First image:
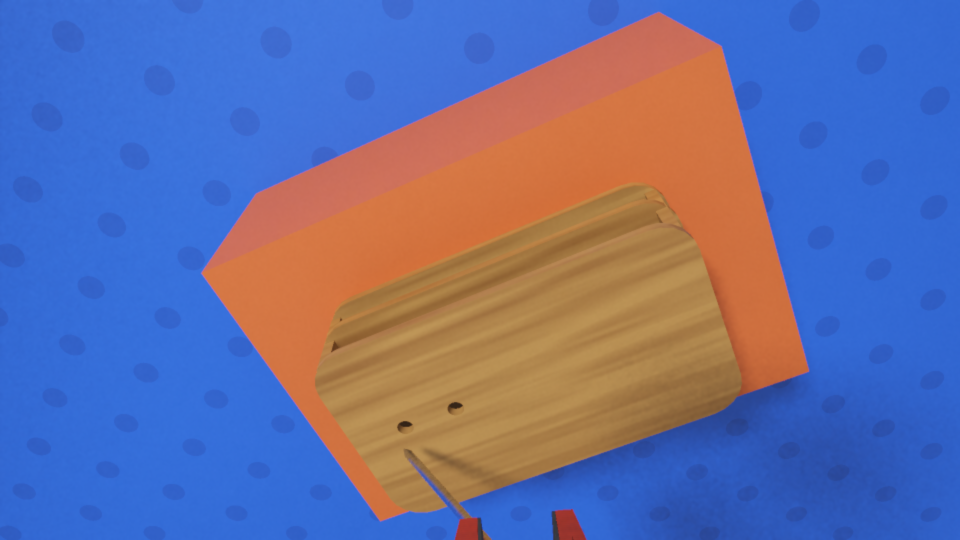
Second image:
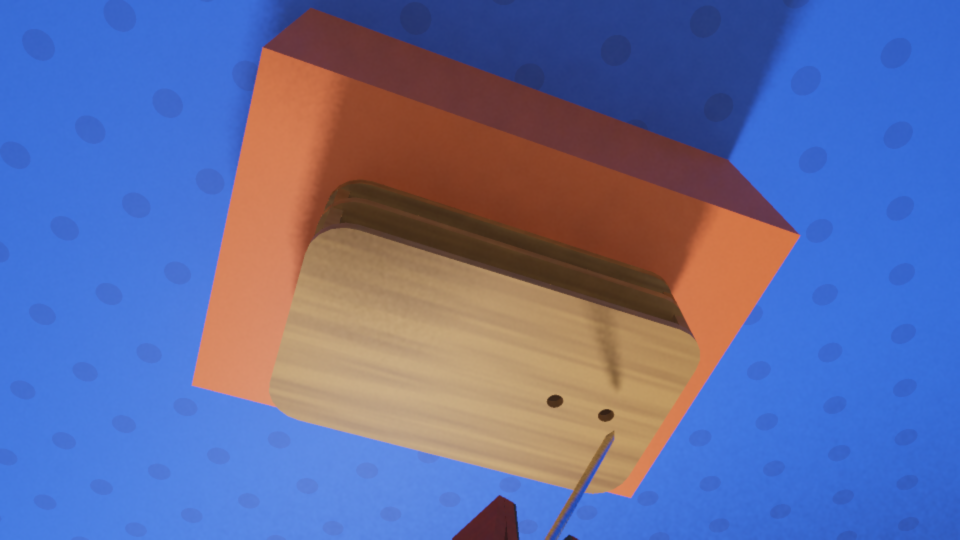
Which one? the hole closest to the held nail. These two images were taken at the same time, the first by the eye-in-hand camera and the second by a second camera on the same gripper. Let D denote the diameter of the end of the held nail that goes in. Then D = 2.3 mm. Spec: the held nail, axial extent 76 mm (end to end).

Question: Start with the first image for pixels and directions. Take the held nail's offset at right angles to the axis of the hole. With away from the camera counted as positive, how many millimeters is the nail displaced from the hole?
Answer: 1.1 mm
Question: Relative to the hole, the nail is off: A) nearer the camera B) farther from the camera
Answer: B
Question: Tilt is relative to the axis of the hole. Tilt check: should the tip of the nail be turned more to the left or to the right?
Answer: right
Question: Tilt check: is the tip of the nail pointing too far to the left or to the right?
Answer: left
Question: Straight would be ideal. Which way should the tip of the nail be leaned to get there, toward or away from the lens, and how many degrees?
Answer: Toward the lens, 20.1°
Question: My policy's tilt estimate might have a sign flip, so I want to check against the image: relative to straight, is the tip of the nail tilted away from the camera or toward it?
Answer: The tip is tilted away from the camera.
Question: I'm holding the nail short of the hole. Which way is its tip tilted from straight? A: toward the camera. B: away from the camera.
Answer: B
